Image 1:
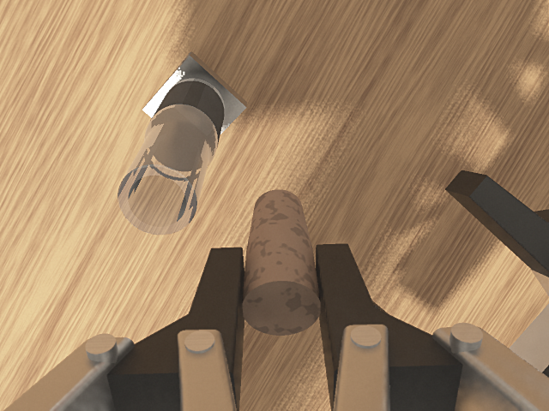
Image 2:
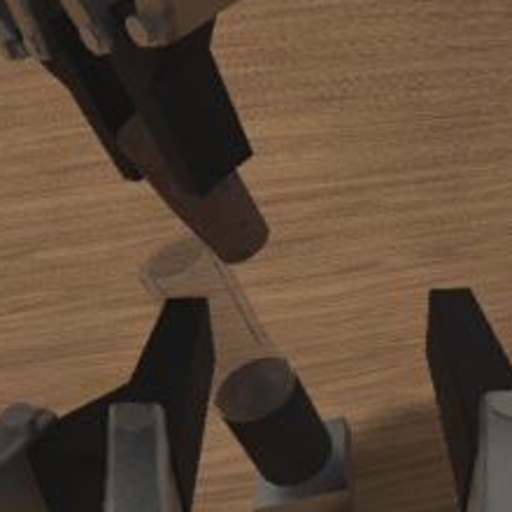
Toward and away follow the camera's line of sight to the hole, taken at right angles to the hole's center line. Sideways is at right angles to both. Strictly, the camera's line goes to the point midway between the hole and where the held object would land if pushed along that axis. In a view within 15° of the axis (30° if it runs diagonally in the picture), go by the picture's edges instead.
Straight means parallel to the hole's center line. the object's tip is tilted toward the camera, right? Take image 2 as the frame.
no
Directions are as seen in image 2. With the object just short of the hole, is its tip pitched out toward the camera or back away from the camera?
Back away from the camera
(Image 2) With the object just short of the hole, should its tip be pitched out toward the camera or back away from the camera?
Out toward the camera
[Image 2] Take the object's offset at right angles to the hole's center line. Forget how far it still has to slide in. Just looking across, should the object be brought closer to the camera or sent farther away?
farther away
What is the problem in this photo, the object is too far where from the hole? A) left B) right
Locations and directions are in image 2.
B
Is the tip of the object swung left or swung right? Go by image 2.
It's swung right.
